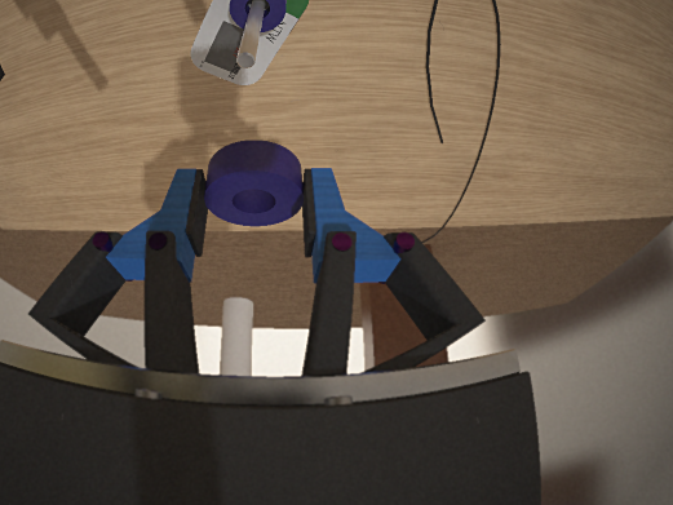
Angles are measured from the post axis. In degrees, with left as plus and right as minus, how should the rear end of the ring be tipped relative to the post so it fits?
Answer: +3°

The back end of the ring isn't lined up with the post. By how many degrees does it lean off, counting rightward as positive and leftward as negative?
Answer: +3°

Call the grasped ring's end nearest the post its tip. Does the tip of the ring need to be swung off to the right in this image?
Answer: Yes.

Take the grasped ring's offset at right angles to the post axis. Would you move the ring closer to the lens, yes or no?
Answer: Yes

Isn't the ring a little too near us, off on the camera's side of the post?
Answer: No

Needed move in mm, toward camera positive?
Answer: 11.6 mm

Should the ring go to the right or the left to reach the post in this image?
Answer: The left
